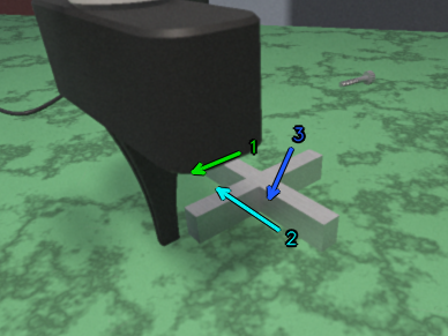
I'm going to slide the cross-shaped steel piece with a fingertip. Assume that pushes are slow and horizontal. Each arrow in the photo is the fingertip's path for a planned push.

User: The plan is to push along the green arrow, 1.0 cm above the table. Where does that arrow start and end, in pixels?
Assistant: From (239, 153) to (193, 172)

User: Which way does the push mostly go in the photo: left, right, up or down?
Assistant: left

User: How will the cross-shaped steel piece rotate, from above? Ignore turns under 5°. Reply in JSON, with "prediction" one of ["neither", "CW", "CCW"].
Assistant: {"prediction": "CCW"}
